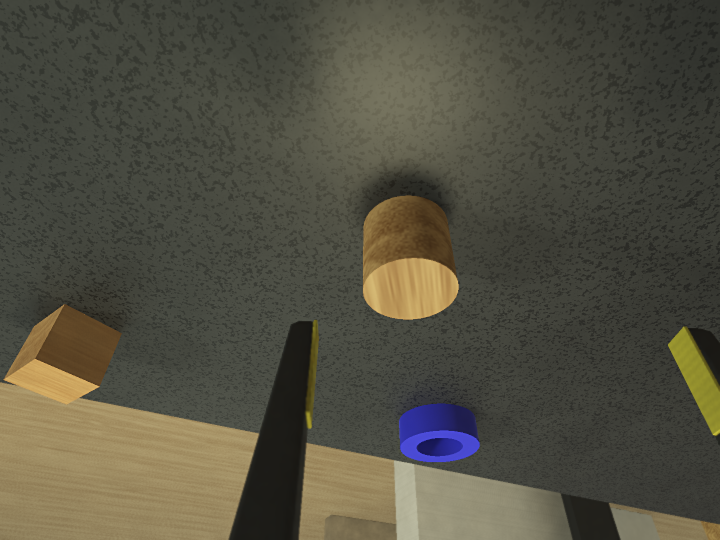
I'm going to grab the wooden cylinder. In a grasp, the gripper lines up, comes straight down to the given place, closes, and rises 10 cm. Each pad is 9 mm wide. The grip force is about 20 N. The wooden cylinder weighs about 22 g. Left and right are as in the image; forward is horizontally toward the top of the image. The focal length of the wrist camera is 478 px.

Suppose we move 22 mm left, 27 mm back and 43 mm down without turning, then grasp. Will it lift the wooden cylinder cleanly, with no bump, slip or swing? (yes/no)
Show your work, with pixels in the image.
Open fingertips: [274, 277] and [535, 281]
Their height above the table: 31 mm
Way in: clear.
The fingers overlap it by 4 mm from their tips.
Width at the pads: 35 mm
Once gripped, the pads press on it head-on.
Weight: about 22 g
Center of mass: [407, 258], 2 mm horizontally from the middle of where it's gripped
The pads can hold that.
Answer: yes

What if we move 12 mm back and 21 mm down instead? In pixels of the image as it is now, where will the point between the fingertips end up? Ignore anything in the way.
[477, 301]

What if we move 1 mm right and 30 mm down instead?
[481, 254]

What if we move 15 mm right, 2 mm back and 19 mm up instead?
[568, 395]

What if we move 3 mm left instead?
[487, 332]

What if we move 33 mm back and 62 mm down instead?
[453, 255]

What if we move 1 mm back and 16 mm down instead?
[487, 291]

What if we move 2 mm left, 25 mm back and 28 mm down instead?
[463, 308]
